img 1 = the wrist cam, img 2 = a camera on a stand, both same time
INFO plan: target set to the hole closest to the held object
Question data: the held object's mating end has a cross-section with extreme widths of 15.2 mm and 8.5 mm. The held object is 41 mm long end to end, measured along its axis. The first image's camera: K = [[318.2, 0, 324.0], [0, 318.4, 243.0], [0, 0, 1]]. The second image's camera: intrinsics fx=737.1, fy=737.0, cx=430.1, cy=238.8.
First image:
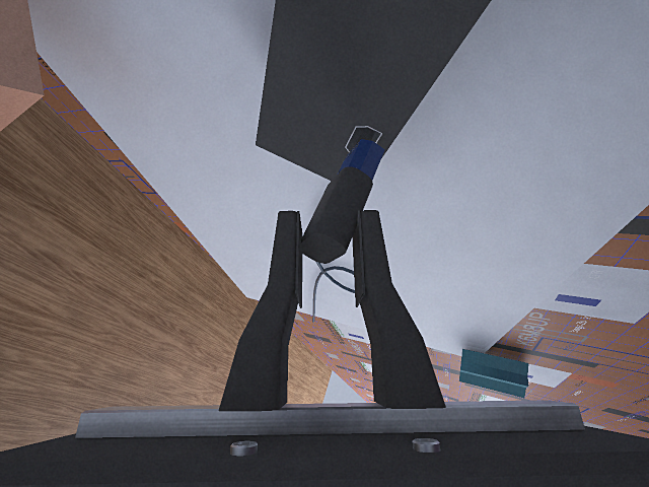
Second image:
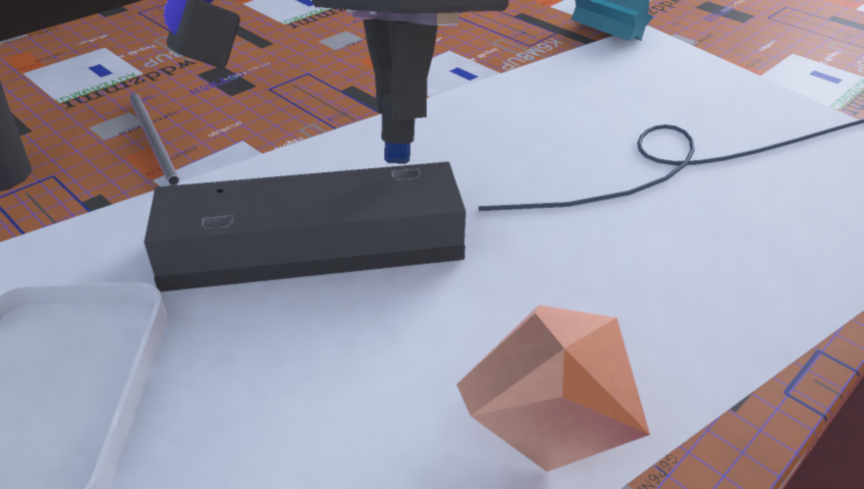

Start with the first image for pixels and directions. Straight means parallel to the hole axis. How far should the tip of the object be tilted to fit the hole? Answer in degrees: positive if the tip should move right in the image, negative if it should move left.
-3°
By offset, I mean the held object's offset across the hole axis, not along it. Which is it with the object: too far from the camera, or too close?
Too close to the camera, 4.7 mm.
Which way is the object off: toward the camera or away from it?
Toward the camera, 4.7 mm.
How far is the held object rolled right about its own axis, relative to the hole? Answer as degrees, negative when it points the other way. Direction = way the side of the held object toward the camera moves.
10
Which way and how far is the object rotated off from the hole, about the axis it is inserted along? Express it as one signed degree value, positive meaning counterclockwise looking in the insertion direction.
-10°
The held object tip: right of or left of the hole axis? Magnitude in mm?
2.0 mm right
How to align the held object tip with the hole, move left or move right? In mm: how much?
2.0 mm left
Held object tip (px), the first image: (363, 154)
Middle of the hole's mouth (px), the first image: (361, 142)
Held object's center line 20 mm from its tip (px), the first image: (344, 196)
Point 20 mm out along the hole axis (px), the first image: (347, 180)
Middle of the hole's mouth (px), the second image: (406, 174)
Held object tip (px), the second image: (397, 159)
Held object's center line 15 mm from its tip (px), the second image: (397, 138)
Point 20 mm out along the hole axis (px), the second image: (405, 145)
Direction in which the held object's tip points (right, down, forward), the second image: [-0.05, 0.75, 0.66]
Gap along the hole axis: 10.1 mm
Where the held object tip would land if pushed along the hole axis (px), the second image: (397, 173)
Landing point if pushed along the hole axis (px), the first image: (370, 135)
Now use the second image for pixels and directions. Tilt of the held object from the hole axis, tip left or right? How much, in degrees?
2 deg left
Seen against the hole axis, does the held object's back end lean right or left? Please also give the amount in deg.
2 deg right
